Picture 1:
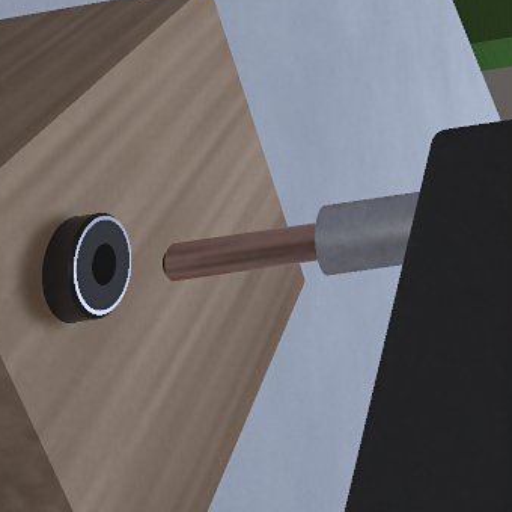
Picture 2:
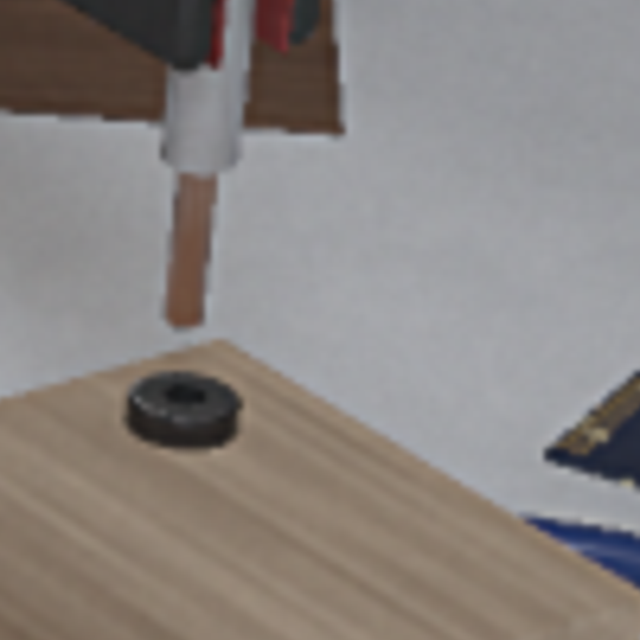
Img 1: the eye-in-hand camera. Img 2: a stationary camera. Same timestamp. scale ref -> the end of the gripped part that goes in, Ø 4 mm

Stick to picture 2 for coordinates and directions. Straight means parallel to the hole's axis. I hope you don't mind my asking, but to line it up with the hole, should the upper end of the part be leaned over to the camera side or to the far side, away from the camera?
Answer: Far side
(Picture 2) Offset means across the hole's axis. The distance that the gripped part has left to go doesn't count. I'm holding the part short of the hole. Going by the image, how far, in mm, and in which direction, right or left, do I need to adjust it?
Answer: 1 mm, right
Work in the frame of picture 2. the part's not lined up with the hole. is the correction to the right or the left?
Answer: to the right
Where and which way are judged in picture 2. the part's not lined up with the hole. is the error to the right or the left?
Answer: to the left
